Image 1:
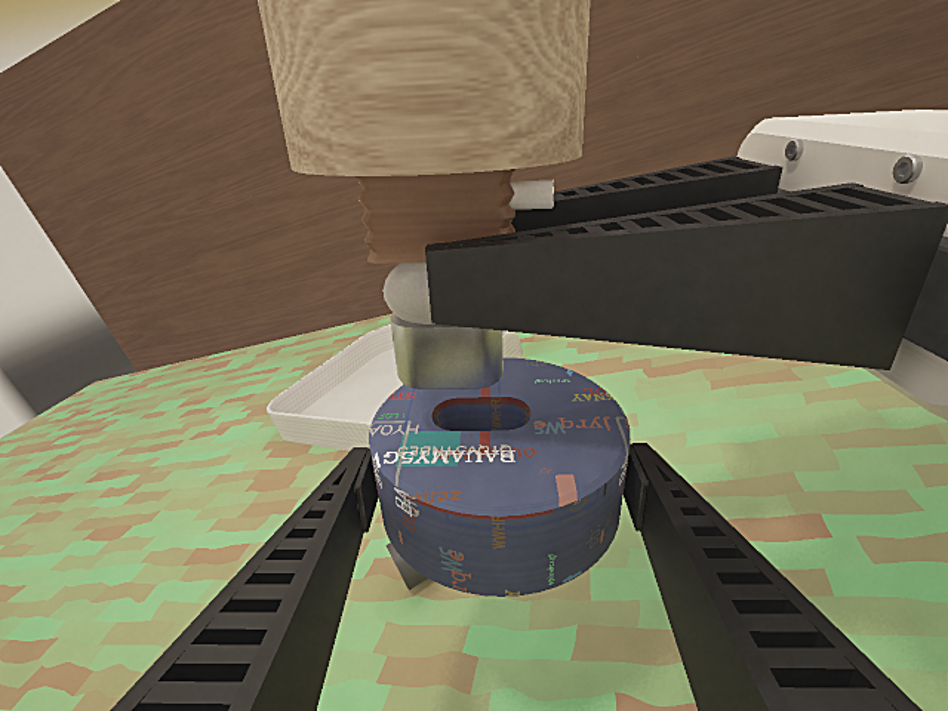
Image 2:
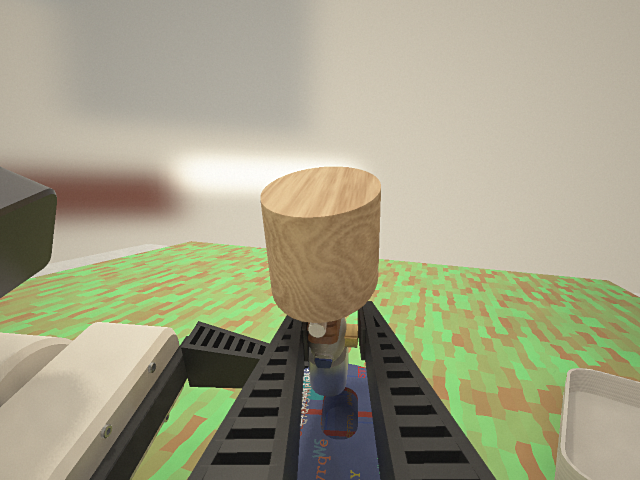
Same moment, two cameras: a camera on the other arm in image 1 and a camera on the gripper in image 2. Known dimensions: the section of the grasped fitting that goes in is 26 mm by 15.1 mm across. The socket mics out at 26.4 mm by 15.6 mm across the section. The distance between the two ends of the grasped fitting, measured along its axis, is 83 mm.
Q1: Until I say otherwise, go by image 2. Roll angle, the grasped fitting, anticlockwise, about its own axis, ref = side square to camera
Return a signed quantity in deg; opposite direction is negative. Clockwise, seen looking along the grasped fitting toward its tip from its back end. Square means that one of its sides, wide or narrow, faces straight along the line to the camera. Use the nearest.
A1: -8.9

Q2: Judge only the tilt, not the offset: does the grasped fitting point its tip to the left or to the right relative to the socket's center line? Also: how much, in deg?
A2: left, 0.9°

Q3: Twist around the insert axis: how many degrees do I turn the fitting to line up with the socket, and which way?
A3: 2.7°, counterclockwise

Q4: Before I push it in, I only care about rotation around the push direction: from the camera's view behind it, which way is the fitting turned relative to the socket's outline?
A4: Clockwise

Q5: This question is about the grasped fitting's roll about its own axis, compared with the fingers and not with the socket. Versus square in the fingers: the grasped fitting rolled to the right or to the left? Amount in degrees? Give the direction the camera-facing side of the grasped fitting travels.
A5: left, 7.7°

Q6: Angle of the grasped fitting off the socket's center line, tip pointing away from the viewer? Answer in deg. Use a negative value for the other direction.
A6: 0.1

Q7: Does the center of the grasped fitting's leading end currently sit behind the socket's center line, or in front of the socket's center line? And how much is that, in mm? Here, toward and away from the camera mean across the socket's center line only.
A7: behind, 7.4 mm

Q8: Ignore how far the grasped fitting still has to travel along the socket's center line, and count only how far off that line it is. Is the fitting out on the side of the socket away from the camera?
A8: Yes

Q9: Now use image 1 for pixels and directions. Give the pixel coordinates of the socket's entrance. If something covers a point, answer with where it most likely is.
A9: (481, 413)

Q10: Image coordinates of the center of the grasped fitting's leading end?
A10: (450, 374)

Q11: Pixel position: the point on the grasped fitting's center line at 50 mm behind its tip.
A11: (434, 157)

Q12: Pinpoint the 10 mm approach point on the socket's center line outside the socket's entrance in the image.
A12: (480, 381)

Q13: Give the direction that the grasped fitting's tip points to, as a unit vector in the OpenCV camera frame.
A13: [0.05, 0.88, 0.48]

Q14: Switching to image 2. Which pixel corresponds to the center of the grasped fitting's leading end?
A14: (330, 373)

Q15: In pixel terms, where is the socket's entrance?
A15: (340, 410)

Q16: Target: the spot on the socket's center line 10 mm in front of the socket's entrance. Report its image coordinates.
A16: (339, 394)

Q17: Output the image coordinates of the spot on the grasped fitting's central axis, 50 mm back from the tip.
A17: (325, 272)

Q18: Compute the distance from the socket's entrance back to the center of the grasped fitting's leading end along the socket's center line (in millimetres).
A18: 14.6 mm

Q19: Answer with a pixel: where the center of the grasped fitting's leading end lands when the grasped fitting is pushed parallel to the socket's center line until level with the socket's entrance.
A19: (331, 397)

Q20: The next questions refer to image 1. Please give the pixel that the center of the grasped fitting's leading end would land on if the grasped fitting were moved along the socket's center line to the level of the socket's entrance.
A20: (454, 422)
